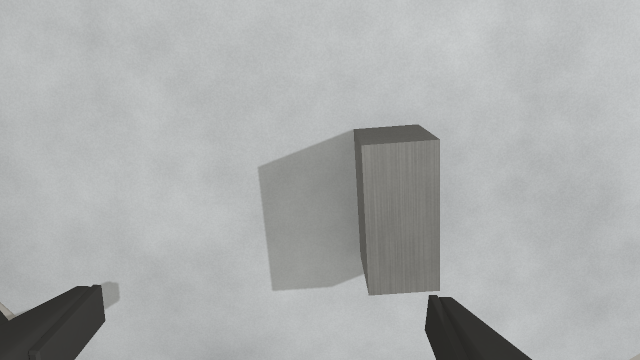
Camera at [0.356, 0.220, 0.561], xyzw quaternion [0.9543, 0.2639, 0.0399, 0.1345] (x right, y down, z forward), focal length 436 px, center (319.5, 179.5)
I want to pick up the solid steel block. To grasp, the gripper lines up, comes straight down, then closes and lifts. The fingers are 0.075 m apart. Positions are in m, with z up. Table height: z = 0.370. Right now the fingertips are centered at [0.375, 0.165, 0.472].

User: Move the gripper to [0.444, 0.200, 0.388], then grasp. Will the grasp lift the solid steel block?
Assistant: No.
